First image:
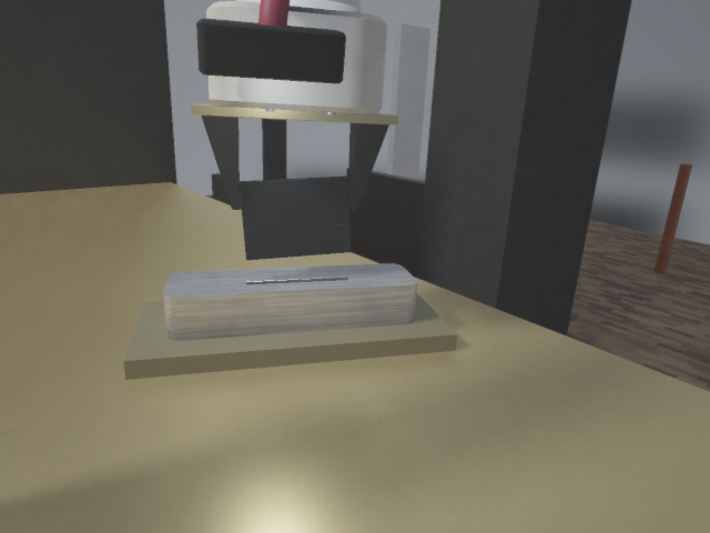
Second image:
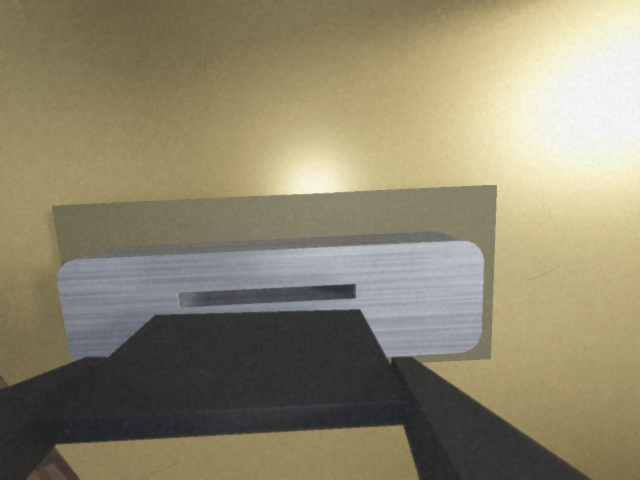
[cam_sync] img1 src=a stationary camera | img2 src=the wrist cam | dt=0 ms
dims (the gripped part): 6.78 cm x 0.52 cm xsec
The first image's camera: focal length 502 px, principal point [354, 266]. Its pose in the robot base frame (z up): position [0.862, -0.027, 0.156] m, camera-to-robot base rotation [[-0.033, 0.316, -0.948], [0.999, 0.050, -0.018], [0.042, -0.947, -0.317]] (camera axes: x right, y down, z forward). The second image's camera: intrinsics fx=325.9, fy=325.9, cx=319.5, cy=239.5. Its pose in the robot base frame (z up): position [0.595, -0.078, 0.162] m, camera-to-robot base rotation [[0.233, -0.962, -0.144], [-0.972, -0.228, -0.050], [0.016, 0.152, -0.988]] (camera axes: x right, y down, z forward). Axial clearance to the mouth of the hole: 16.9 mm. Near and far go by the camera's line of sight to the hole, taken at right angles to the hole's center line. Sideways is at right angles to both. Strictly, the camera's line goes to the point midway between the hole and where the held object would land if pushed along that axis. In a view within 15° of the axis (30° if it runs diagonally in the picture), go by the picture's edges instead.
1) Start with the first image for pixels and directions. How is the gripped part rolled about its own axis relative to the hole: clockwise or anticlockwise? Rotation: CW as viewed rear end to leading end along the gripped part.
clockwise
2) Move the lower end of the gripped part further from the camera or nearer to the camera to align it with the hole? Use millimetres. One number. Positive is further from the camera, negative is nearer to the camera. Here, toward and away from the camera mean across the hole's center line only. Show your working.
The first image: leading end at [299, 255], hole at [299, 280]
The second image: leading end at [260, 318], hole at [267, 295]
Let g be the gap along the axis, d the offset away from the first image's camera, and s the offset to the right in the first image
s ≈ -0.4 mm
In the first image it looks 16.6 mm out along the axis: 0.94 g + 0.35 d = 16.6
In the second image it looks 7.8 mm out along the axis: 0.34 g + 0.89 d + 0.3 s = 7.8
Solving: g = 16.7 mm, d = 2.5 mm
Answer: -2.5
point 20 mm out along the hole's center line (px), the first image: [299, 251]
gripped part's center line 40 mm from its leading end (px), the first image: [295, 194]
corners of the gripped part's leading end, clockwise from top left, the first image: [246, 258], [349, 250], [350, 252], [246, 260]
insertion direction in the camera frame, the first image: [-0.04, 0.95, 0.32]
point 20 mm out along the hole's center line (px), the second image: [258, 315]
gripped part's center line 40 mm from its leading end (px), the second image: [241, 391]
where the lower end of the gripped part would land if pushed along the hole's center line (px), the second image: [267, 301]
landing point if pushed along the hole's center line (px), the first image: [298, 279]
